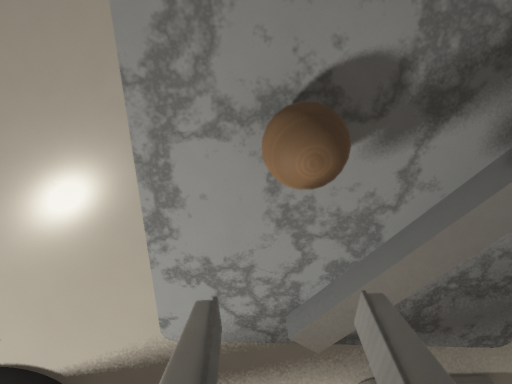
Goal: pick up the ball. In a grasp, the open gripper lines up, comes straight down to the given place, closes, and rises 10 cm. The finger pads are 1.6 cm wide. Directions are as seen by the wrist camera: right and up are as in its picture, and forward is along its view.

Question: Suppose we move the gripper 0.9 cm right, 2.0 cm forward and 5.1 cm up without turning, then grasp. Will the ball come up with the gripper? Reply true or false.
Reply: true

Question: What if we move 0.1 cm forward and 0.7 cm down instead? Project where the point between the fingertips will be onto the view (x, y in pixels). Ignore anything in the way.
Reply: (288, 330)
